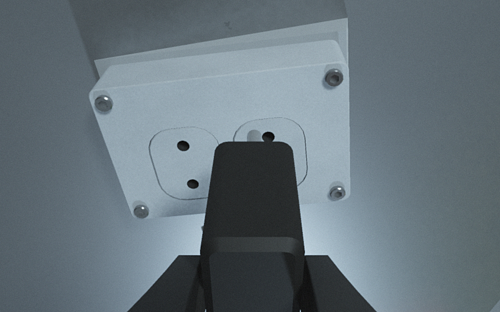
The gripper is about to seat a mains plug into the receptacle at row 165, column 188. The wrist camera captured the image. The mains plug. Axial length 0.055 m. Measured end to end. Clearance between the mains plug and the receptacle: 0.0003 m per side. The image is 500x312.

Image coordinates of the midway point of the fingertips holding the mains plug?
[253, 264]
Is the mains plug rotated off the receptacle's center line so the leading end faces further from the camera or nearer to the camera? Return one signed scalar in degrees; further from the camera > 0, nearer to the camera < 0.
0.0
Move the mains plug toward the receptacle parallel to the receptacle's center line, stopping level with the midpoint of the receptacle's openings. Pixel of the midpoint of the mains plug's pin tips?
[255, 112]
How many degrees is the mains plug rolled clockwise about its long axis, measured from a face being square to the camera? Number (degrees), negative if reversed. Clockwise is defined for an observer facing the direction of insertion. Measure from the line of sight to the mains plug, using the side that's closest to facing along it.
-0.8
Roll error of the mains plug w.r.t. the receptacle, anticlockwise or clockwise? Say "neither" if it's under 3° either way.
Clockwise
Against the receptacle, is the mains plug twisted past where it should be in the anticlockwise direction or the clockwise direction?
clockwise
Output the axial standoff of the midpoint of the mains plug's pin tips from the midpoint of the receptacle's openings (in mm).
33
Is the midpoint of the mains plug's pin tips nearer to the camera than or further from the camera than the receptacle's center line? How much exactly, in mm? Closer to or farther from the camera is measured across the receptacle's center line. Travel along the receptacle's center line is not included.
29 mm nearer
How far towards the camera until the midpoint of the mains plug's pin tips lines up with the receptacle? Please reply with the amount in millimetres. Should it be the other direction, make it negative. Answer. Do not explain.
-29
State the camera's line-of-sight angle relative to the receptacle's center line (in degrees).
35.9
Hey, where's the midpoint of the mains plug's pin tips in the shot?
[254, 160]
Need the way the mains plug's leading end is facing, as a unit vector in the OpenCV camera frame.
[0.00, -0.55, 0.83]
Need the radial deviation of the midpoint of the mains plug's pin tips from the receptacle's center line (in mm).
37
